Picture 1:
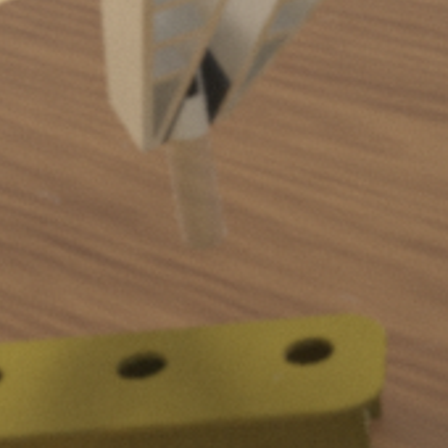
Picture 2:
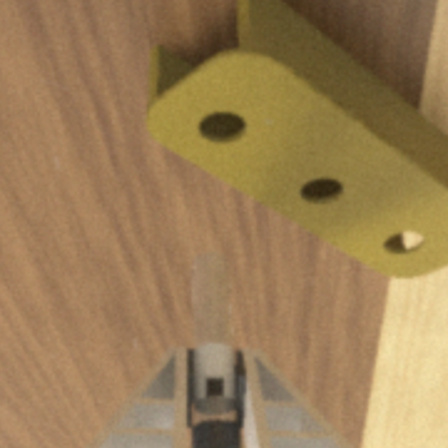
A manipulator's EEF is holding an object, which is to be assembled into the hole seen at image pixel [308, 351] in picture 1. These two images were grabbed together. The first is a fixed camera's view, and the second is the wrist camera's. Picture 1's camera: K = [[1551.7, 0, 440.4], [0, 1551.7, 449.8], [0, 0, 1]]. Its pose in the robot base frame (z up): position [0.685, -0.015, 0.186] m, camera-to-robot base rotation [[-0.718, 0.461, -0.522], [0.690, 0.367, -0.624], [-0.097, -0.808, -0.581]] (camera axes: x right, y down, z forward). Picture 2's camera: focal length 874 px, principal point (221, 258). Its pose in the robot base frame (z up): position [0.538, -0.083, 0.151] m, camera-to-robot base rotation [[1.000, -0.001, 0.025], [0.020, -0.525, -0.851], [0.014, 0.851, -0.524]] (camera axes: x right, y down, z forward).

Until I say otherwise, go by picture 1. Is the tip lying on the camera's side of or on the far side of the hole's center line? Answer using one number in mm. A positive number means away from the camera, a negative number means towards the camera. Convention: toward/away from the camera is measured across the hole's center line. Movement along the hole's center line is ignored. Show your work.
Picture 1: tip at (204, 239), hole at (308, 351)
Picture 2: tip at (210, 261), hole at (222, 127)
Let g be the gap along the axis, d the offset away from picture 1's camera, and s the offset to the right in picture 1
s ≈ -15.6 mm
In picture 1 it looks 25.0 mm out along the axis: 0.85 g + 0.52 d + 0.02 s = 25.0
In picture 2 it looks -3.5 mm across the axis (right is positive): -0.57 d - 0.82 s = -3.5
Solving: g = 12.3 mm, d = 28.6 mm
Answer: 28.6

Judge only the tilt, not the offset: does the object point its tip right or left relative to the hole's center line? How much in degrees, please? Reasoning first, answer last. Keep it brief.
Tip at (204, 239)
20 mm back along its center line: (189, 149)
If it were straight, that would be at (184, 145)
The difference has a component of 3.6 px right
At about 5.33 px/mm, that's 3.6 / 5.33 = 0.7 mm
Its rear end leans asin(0.7 / 20) = 2° that way, so its tip points left
Answer: left, 2°

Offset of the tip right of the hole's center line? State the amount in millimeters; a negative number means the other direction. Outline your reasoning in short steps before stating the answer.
Tip at (204, 239), hole at (308, 351)
Gap along the axis ≈ 12.3 mm
Pushed straight in, it lands at (215, 293)
Its miss has a component of 80.4 px left
Scale that way ≈ 5.16 px/mm
Offset = 80.4 / 5.16 = 15.6 mm
Answer: -15.6

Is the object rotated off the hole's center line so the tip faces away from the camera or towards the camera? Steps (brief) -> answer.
If it were straight, the object would be seen about 63° from end-on
It's seen about 58° from end-on
Its rear end leans 63 - 58 = 5° towards the camera, so its tip points away from the camera
Answer: away

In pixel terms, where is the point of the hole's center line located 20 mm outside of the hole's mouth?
(292, 257)

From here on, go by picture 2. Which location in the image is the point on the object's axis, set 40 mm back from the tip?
(215, 420)

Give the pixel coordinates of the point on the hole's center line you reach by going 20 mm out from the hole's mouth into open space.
(224, 208)

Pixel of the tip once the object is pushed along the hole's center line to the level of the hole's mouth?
(209, 217)

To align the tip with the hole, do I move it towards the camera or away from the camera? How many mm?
towards, 32.3 mm

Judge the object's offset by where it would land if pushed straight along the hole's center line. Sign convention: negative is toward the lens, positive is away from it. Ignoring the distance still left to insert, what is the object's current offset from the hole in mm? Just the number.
32.3
